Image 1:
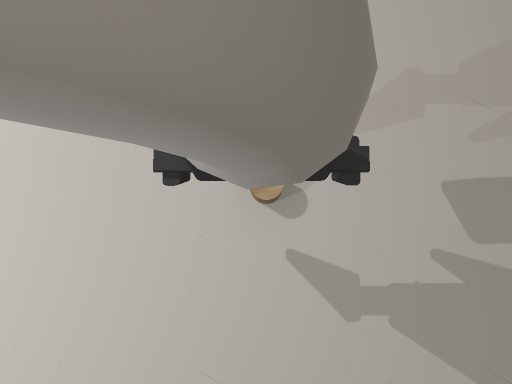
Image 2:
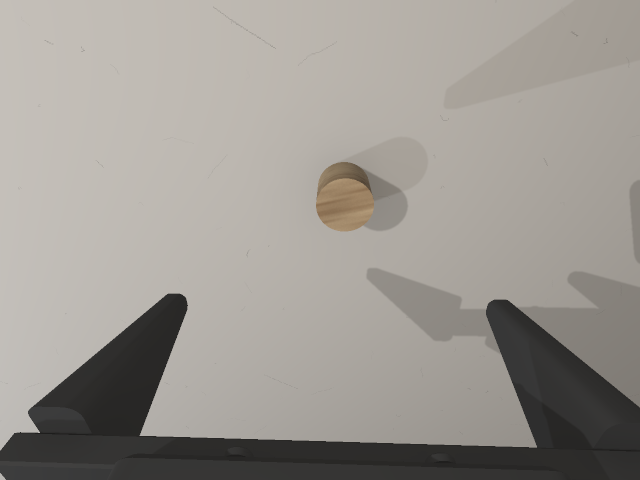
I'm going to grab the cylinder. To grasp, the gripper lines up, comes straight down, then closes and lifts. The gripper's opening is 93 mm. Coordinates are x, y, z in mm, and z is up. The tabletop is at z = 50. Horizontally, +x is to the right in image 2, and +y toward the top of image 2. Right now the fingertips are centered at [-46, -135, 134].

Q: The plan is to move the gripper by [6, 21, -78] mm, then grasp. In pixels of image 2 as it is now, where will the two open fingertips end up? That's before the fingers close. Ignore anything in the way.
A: [250, 160] and [447, 161]

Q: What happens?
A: It slips out as the fingers close.
